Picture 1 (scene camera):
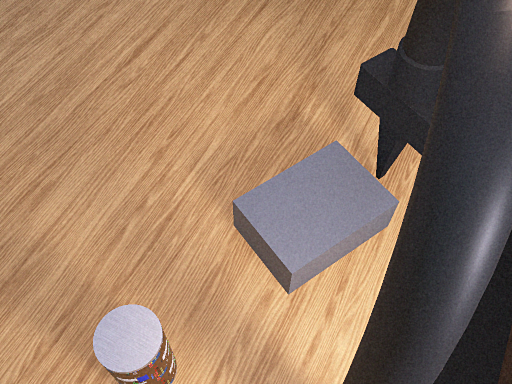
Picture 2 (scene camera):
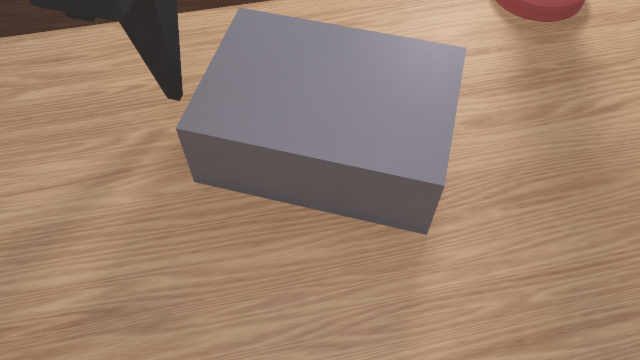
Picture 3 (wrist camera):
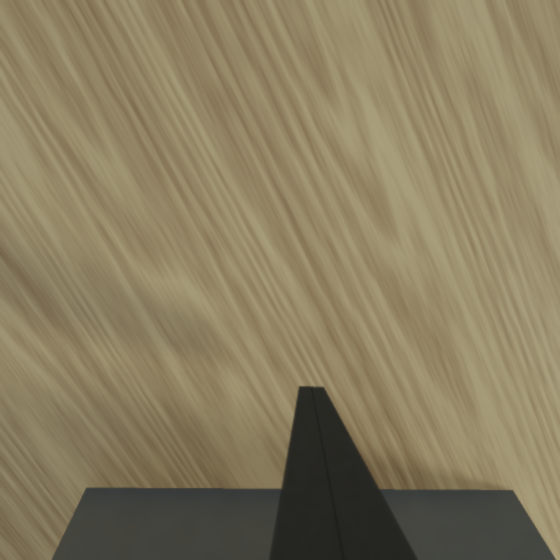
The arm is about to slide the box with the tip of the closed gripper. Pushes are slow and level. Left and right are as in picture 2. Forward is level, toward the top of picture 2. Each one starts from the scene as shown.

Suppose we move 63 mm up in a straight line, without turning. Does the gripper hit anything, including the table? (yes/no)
no

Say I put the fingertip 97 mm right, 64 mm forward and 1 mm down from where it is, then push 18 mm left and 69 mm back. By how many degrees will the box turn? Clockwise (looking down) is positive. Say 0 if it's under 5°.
-21

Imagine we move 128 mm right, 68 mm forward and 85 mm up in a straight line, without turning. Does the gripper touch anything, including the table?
Yes.

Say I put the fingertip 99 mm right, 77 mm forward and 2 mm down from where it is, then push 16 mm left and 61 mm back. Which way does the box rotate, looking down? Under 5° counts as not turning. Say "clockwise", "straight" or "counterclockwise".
counterclockwise

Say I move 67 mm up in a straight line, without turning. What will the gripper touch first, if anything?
Nothing

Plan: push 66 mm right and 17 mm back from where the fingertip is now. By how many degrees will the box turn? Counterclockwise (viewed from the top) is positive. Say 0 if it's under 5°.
0

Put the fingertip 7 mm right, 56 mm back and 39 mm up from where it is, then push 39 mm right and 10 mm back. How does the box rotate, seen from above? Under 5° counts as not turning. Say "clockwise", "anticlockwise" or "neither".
anticlockwise

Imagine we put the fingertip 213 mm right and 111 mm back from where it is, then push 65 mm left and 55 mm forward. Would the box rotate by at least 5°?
No.

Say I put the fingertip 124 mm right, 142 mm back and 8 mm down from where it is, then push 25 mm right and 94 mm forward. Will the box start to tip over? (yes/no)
no

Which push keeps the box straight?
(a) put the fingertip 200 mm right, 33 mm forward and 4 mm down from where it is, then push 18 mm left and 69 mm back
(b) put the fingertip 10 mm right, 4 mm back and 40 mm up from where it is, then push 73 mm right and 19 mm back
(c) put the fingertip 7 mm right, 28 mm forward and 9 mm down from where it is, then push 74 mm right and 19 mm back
(b)

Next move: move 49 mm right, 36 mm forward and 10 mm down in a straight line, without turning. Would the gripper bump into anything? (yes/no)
yes
